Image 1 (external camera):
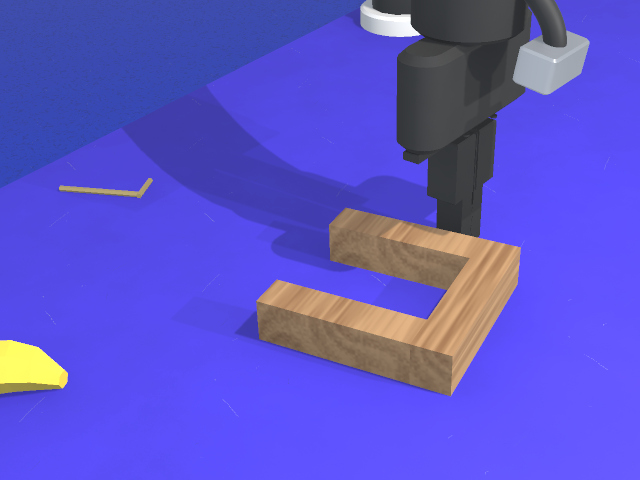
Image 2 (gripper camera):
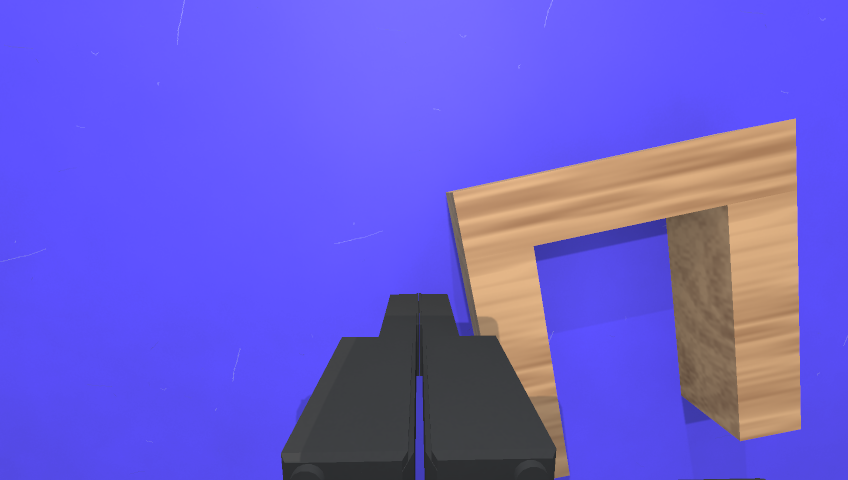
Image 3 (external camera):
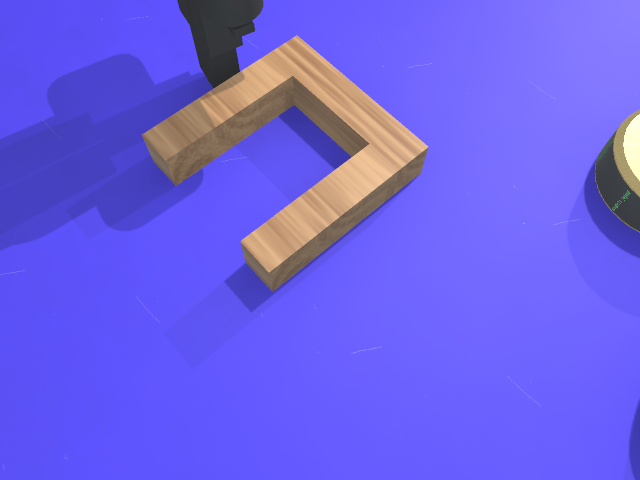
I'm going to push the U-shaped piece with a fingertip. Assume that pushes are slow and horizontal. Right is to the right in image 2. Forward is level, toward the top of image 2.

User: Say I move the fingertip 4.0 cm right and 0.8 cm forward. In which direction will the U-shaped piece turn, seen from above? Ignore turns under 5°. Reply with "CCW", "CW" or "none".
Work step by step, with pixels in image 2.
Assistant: The push goes from [419, 313] to [505, 296].
In image 2, it goes mostly right.
The center of mass is at [613, 281]. Projected to the push's height, it's at [602, 276].
The push's line passes through the center of mass.
Pushing right, through the center of mass, slides it with almost no turn.
Answer: none

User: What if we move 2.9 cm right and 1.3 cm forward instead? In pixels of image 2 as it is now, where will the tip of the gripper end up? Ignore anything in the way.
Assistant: [482, 285]
